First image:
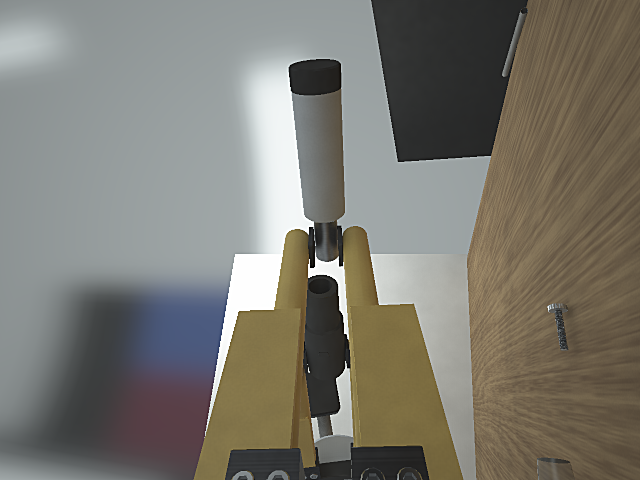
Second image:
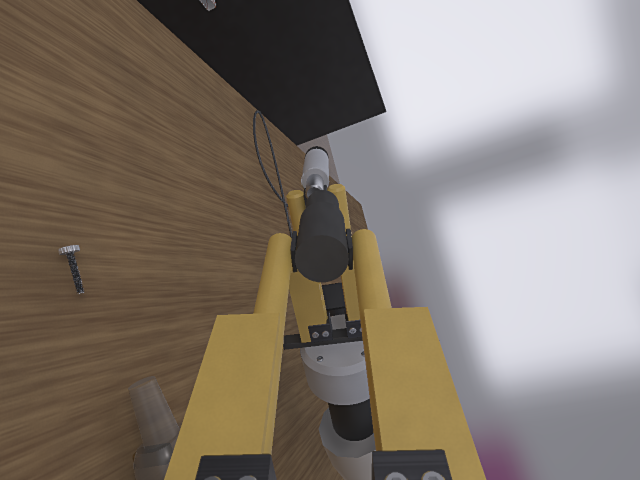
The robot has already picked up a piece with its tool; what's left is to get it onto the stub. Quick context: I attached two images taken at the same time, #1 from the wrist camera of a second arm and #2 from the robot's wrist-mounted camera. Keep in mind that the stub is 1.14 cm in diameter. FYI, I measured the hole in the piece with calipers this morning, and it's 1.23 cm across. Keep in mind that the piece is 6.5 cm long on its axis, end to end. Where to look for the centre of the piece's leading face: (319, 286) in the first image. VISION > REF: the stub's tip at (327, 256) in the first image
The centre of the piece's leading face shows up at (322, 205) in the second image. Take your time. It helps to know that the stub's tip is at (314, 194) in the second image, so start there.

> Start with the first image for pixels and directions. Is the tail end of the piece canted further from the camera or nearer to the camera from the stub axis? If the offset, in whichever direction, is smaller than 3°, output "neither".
neither

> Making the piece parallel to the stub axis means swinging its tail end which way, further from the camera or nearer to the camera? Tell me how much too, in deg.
0°

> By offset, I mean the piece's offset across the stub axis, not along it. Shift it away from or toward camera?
Away

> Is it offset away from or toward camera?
Toward
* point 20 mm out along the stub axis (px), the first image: (329, 286)
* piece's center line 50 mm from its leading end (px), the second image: (321, 244)
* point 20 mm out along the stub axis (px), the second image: (313, 205)
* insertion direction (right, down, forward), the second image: [0.01, -0.44, 0.90]
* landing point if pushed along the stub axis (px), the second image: (322, 194)
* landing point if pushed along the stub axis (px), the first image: (317, 258)
